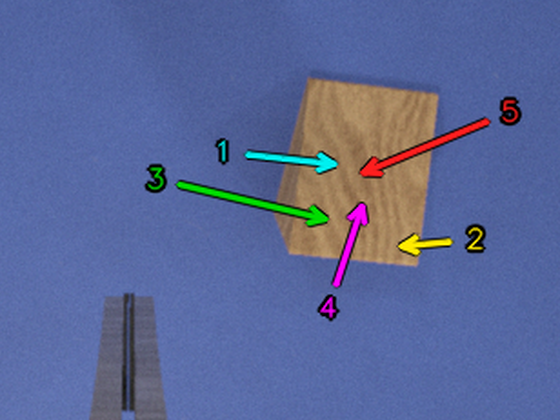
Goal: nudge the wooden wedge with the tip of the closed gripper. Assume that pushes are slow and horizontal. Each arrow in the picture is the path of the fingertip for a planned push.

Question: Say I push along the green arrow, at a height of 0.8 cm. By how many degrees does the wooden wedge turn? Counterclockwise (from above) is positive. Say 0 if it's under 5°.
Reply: 26
